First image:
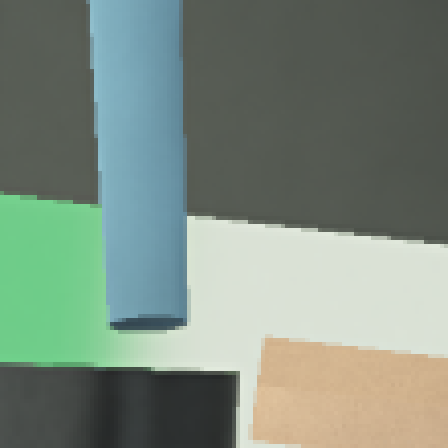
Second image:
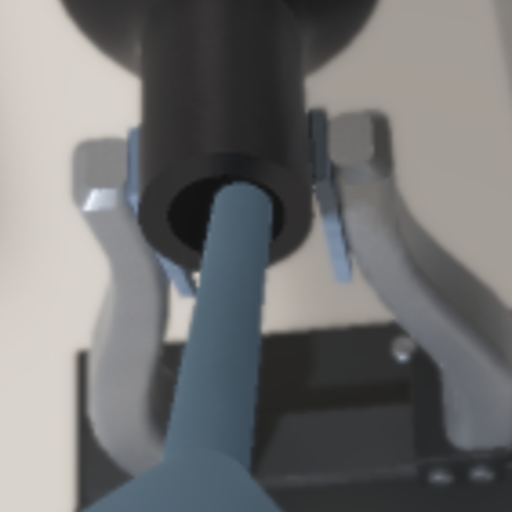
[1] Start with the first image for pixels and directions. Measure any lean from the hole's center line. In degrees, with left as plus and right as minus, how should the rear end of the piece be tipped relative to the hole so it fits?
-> -4.2°
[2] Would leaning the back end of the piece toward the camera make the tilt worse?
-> No
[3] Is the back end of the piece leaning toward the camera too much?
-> No
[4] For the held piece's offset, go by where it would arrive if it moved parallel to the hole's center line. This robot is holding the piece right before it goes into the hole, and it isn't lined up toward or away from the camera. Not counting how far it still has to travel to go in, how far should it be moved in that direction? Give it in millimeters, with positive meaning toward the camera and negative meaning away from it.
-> +4.8 mm
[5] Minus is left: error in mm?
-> 3.1 mm
